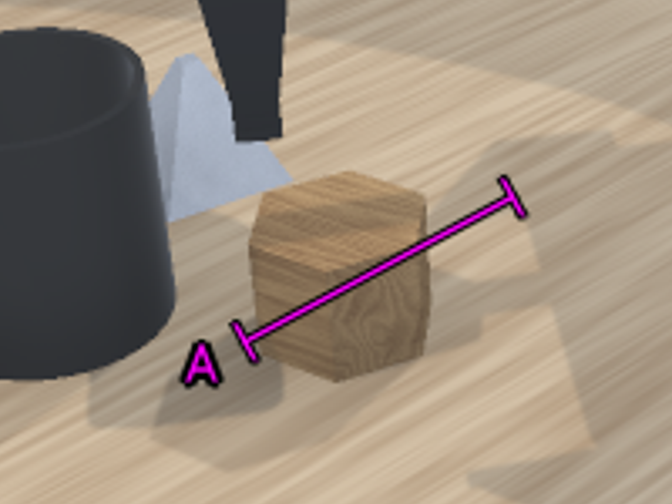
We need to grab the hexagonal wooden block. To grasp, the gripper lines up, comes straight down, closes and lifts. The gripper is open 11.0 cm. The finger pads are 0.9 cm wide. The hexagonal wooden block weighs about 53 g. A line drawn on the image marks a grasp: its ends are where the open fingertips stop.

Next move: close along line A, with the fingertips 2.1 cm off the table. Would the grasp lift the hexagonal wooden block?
Yes.
